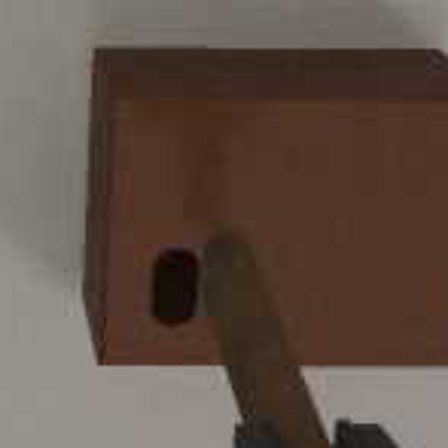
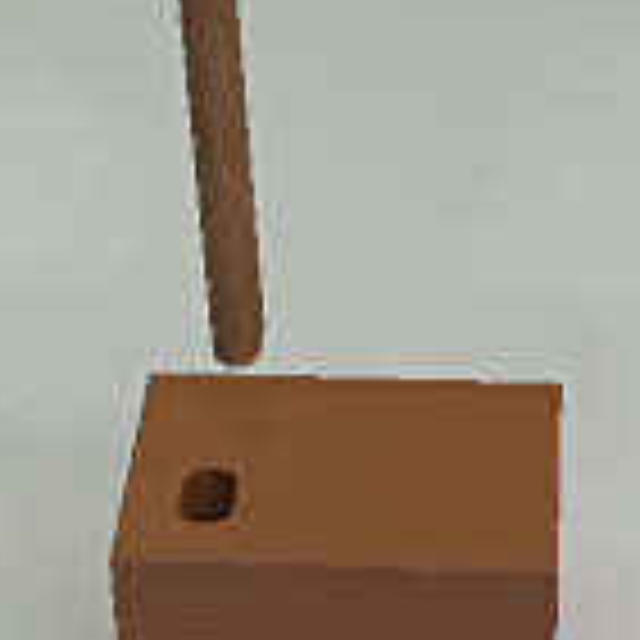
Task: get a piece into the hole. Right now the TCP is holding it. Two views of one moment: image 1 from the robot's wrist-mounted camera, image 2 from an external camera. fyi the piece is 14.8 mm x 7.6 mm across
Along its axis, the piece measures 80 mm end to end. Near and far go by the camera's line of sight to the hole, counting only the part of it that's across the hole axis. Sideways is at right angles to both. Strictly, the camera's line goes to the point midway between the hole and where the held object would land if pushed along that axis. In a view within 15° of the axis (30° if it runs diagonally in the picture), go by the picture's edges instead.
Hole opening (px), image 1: (174, 287)
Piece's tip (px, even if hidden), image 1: (223, 265)
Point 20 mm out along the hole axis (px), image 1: (192, 334)
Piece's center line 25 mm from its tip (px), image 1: (248, 332)
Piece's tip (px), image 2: (239, 344)
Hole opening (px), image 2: (208, 495)
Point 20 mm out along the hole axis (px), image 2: (201, 384)
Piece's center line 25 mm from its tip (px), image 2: (226, 201)
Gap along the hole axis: 19.6 mm
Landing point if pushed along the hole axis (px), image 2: (245, 451)
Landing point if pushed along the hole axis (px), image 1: (204, 223)
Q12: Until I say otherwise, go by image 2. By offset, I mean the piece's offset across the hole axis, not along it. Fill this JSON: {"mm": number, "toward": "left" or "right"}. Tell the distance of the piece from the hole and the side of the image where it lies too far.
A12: {"mm": 6.2, "toward": "right"}
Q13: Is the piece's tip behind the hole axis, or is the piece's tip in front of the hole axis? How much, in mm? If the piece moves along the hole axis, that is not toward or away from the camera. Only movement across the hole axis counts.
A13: 12.0 mm behind
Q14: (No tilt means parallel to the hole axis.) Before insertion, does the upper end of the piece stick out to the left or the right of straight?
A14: left
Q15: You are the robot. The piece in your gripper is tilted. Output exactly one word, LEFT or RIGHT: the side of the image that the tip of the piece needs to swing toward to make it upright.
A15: LEFT
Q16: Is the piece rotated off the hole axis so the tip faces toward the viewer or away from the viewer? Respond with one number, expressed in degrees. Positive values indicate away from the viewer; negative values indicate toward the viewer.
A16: 2
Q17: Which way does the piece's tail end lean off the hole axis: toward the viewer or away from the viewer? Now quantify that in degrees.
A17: 2° toward
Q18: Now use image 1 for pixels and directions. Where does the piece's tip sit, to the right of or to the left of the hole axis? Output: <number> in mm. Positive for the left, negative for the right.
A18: -9.4
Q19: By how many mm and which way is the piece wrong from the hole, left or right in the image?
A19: 9.4 mm right
